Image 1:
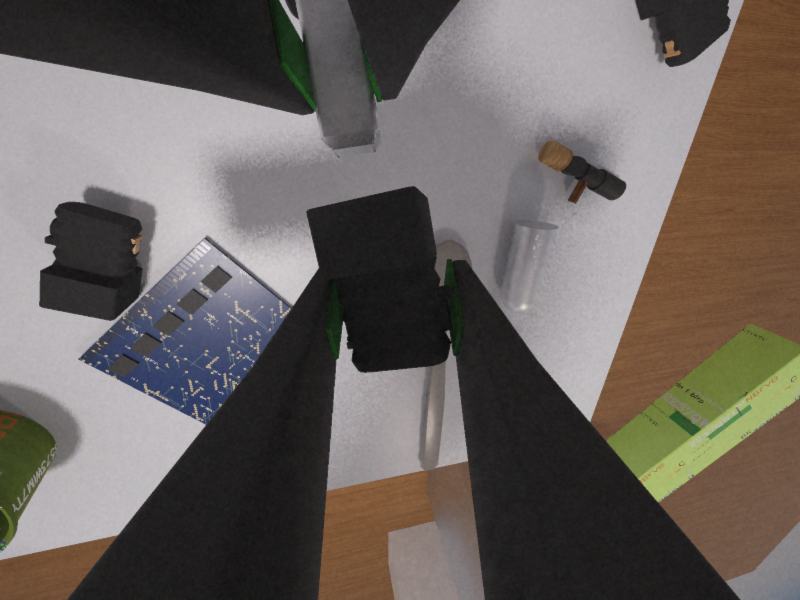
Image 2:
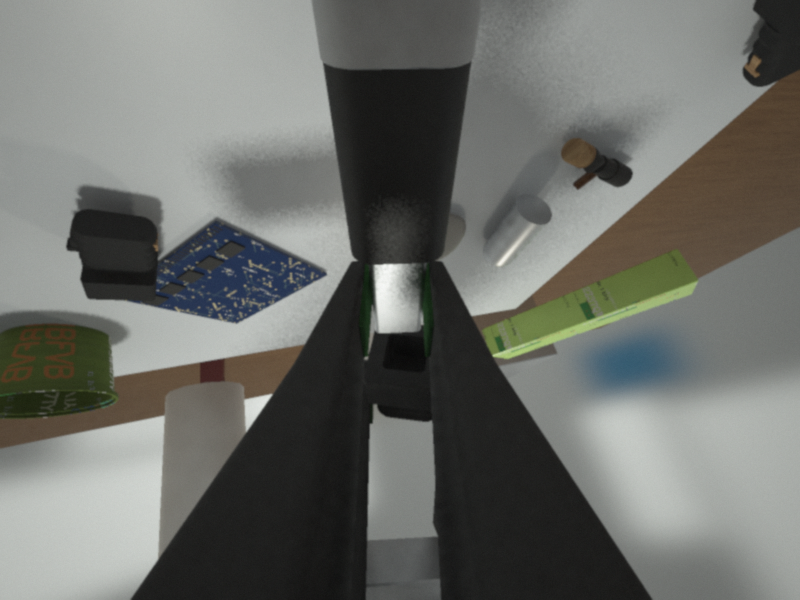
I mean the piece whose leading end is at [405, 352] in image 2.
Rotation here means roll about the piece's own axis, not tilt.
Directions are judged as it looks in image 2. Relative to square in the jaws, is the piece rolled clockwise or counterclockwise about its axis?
Clockwise
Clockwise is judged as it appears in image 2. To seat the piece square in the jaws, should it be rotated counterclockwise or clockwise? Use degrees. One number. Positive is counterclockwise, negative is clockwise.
12
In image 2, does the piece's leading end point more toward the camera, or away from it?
Toward
